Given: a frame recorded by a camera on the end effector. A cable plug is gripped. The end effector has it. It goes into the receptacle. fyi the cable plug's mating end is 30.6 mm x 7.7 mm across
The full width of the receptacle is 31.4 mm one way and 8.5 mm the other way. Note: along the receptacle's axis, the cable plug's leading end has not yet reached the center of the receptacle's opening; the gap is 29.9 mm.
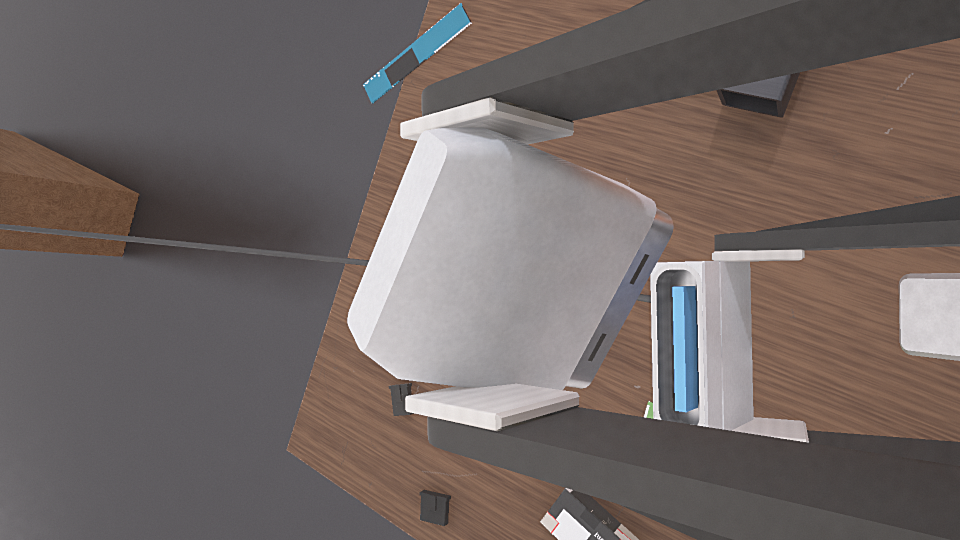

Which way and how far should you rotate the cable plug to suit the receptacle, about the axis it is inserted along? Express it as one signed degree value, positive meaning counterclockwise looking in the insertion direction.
+29°

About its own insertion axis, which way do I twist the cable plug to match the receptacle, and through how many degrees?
Counterclockwise, through 29 degrees.

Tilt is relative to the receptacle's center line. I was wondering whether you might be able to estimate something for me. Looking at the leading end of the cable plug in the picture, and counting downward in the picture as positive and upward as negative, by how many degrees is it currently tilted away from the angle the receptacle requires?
+15°

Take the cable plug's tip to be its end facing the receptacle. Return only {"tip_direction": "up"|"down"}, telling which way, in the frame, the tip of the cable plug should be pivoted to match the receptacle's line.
{"tip_direction": "up"}

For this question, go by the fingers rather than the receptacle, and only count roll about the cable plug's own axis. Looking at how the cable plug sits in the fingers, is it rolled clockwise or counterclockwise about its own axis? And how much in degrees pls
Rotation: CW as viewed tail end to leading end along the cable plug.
28 deg clockwise

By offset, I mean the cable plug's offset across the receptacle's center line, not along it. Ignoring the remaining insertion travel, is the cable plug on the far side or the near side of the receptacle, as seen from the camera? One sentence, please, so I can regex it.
It is on the near side.

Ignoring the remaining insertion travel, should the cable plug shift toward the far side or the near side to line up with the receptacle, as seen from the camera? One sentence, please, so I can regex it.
It should shift toward the far side.

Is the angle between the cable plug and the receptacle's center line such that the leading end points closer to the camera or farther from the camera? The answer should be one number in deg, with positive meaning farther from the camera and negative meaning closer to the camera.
-10

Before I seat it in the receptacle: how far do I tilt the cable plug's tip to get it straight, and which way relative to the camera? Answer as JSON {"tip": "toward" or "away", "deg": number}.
{"tip": "away", "deg": 10}
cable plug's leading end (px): (615, 300)
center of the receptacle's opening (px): (677, 349)
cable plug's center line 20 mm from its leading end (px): (514, 273)
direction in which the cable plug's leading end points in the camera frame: [0.82, 0.21, 0.54]
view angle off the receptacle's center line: 27 deg
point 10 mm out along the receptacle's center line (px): (652, 355)
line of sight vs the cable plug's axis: 45 deg
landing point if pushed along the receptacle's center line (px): (699, 293)
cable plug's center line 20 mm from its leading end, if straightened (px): (535, 306)
